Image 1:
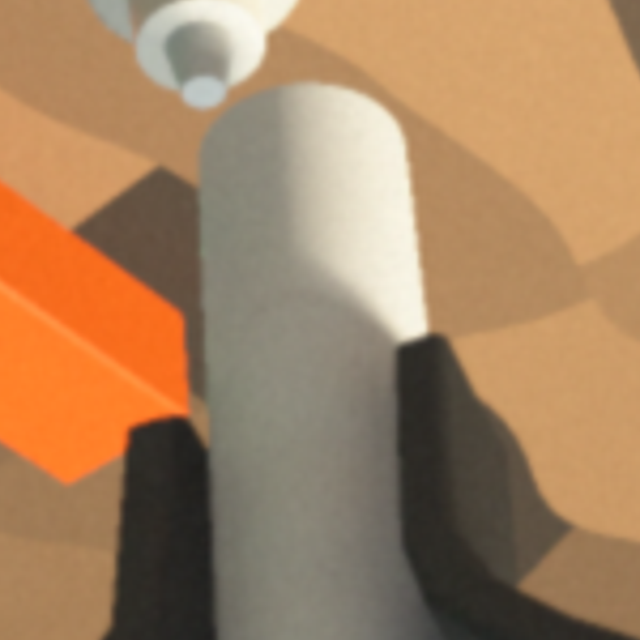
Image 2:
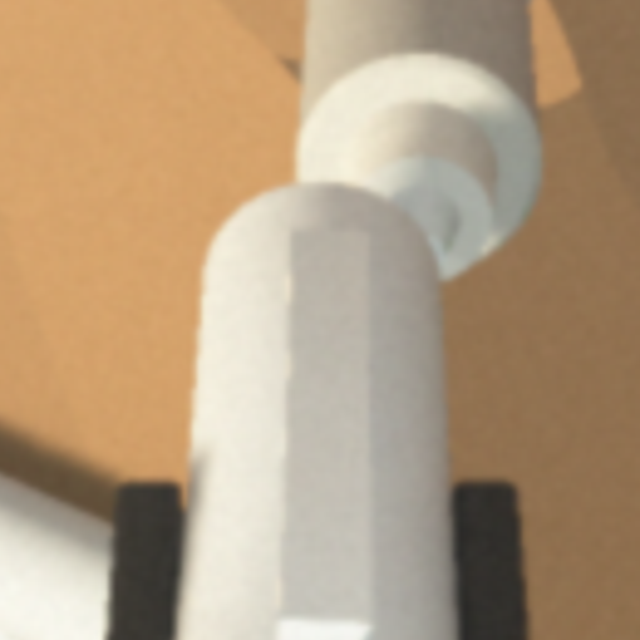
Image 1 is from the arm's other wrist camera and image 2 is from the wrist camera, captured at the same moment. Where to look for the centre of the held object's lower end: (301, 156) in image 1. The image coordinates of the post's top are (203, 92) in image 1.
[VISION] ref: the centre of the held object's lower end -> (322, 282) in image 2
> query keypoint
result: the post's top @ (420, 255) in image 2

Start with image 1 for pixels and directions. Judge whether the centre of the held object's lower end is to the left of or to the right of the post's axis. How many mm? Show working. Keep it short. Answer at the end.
Leading end at (301, 156), post at (203, 92)
Gap along the axis ≈ 7.4 mm
Pushed straight on, it lands at (292, 83)
Its miss has a component of 89.4 px right
Scale that way ≈ 13.98 px/mm
Offset = 89.4 / 13.98 = 6.4 mm
Final answer: right, 6.4 mm
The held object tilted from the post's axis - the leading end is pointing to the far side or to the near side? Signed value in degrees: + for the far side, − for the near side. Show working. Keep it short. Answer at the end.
If it were straight, the held object would be seen about 46° from end-on
It's seen about 44° from end-on
Its rear end leans 46 - 44 = 2° to the near side, so its leading end points to the far side
Final answer: 2
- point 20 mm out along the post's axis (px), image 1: (221, 302)
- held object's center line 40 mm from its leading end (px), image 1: (338, 628)
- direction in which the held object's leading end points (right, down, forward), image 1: [-0.06, -0.72, 0.70]
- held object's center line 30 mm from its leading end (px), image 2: (318, 572)
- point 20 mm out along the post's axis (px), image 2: (421, 420)
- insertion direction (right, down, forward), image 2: [0.03, -0.49, 0.87]
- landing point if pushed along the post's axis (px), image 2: (325, 225)
